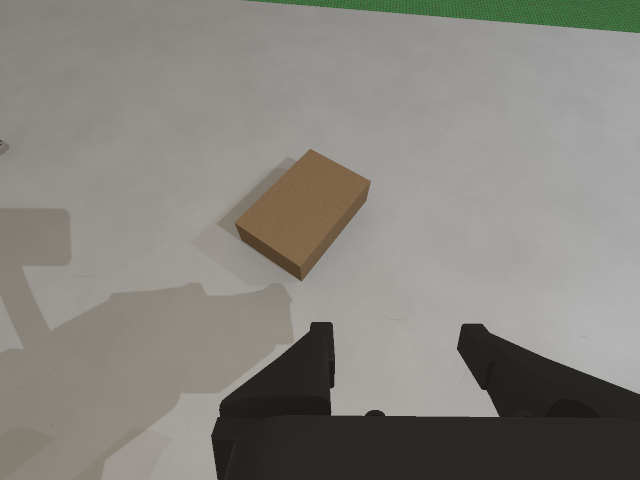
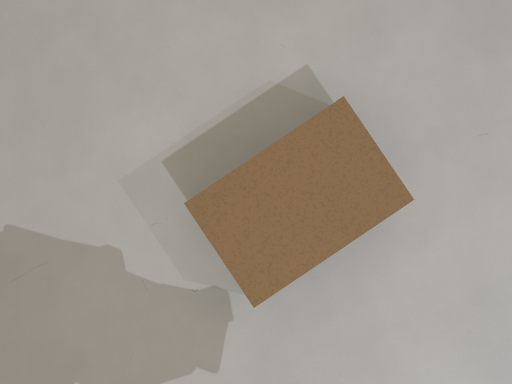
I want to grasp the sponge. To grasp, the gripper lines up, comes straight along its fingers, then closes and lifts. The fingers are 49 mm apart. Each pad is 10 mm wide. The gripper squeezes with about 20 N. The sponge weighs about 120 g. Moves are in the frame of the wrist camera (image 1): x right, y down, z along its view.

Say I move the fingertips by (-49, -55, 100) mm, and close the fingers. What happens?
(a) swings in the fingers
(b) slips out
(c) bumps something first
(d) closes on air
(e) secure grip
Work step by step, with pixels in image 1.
Open fingertips: (257, 213) and (326, 214)
Their height above the table: 41 mm
Way in: clear.
Between the pads: nothing. They close 14 mm to the side of it.
Answer: d
